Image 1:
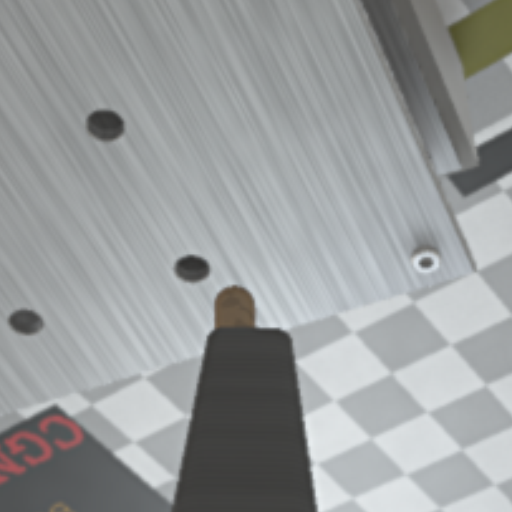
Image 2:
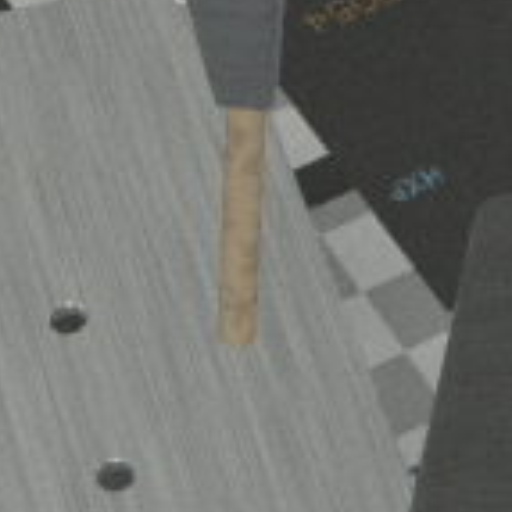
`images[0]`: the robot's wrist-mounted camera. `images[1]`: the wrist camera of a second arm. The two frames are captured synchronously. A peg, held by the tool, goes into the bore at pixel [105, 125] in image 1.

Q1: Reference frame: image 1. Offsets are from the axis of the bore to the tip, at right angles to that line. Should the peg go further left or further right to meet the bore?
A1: left

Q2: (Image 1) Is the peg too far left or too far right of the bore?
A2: right

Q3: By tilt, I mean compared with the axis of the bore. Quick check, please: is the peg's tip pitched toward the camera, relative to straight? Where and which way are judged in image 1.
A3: No
